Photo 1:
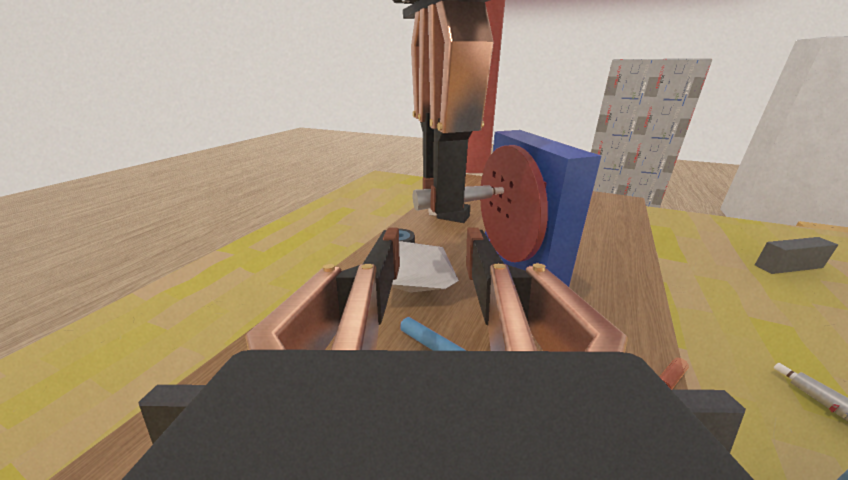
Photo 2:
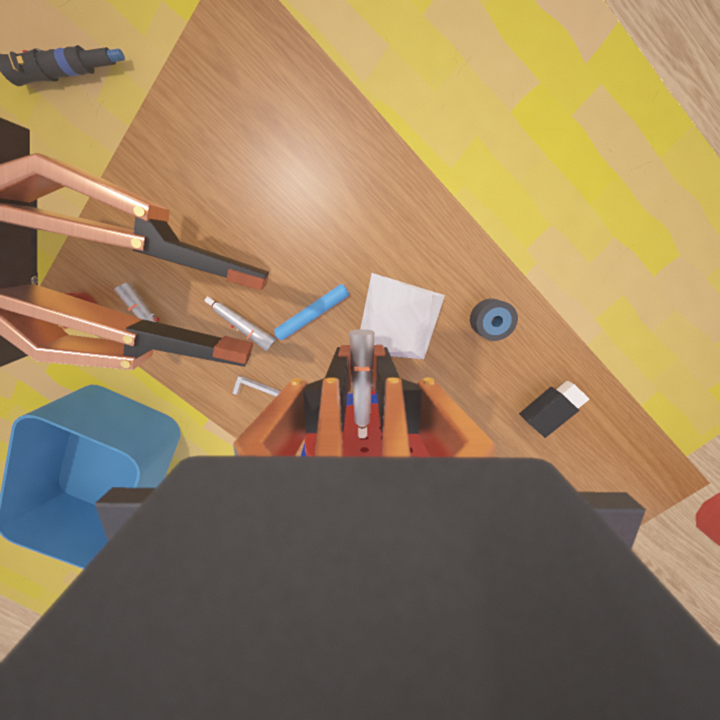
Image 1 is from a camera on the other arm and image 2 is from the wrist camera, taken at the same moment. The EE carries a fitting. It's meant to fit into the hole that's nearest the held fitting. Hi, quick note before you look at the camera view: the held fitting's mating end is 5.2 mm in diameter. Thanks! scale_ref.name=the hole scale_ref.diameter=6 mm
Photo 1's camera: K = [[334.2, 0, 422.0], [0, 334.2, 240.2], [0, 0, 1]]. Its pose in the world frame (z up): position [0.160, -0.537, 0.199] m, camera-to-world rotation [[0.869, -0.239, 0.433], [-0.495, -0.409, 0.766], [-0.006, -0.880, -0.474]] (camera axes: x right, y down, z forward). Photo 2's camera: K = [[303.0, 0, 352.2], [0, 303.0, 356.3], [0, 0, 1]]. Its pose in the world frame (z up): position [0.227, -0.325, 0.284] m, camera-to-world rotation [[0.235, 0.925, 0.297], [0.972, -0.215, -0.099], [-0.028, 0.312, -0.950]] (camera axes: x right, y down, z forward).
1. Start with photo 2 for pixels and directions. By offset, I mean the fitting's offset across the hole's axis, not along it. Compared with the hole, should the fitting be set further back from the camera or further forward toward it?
Further forward
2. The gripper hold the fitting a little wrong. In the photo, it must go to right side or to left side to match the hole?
Right side
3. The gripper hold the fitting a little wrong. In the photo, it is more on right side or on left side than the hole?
Left side
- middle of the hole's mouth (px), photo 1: (511, 184)
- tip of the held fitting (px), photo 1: (502, 190)
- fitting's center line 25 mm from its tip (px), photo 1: (473, 193)
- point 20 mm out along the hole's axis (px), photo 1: (488, 187)
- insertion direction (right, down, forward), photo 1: [0.96, -0.14, 0.25]
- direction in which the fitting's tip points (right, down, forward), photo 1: [0.96, -0.14, 0.25]
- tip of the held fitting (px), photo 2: (362, 436)
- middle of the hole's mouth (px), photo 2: (364, 449)
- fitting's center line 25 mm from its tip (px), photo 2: (362, 402)
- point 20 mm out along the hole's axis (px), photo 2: (364, 423)
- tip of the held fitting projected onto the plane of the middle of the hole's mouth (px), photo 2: (362, 446)
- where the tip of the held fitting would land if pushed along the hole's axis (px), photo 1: (511, 189)
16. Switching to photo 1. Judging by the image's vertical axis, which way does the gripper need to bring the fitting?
Up
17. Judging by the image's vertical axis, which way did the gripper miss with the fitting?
Down
